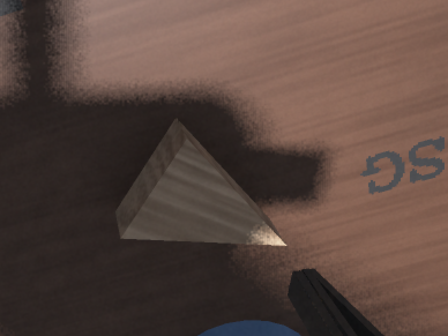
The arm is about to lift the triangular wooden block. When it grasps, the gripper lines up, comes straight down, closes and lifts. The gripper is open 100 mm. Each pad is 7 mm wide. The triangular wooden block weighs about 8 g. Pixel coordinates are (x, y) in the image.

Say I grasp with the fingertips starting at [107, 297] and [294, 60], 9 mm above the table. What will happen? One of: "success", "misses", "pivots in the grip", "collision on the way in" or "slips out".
success
